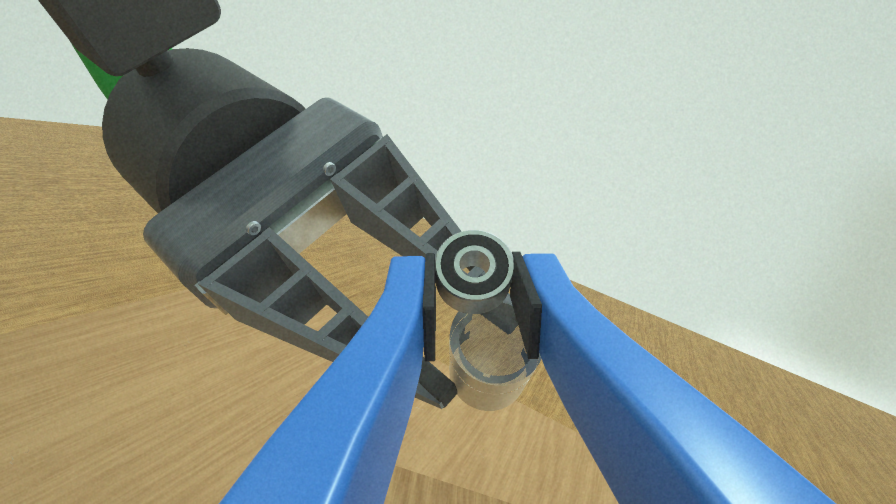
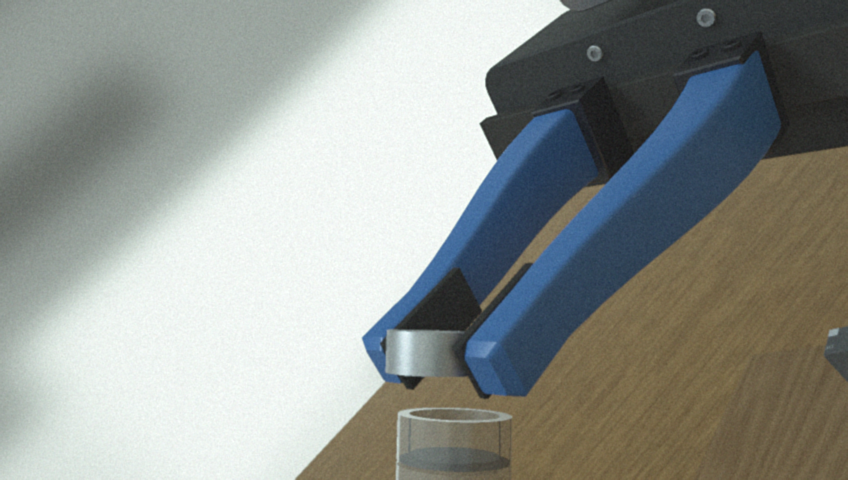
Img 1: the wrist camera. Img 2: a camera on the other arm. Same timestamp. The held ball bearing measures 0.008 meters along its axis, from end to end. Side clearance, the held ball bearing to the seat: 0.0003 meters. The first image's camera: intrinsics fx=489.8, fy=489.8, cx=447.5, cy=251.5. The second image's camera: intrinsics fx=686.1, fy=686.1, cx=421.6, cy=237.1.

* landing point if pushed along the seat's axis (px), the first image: (471, 293)
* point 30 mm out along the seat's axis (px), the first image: (511, 286)
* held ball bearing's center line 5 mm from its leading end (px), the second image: (433, 346)
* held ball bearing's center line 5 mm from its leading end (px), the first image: (474, 269)
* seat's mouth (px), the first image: (497, 337)
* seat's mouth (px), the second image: (454, 414)
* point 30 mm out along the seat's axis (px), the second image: (457, 266)
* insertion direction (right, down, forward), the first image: [0.00, 0.47, 0.88]
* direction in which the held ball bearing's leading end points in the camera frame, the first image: [0.00, 0.47, 0.88]
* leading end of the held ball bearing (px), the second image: (433, 373)
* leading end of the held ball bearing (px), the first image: (473, 278)
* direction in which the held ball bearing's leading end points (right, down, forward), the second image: [-0.03, 0.99, -0.13]
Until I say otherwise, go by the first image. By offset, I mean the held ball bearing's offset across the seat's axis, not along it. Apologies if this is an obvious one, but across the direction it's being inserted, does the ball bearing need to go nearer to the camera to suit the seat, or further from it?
nearer
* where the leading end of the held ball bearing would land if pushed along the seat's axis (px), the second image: (432, 421)
